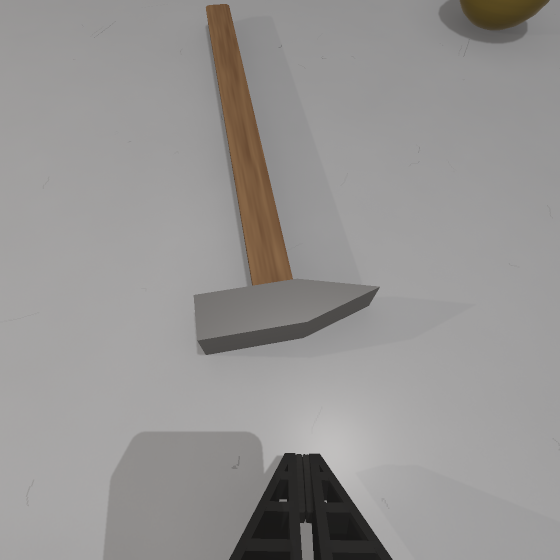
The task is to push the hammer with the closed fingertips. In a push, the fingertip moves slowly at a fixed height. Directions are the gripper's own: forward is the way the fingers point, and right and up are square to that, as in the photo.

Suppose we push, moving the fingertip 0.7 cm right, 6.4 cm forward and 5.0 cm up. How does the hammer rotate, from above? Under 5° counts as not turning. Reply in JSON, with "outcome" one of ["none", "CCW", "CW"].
{"outcome": "CCW"}
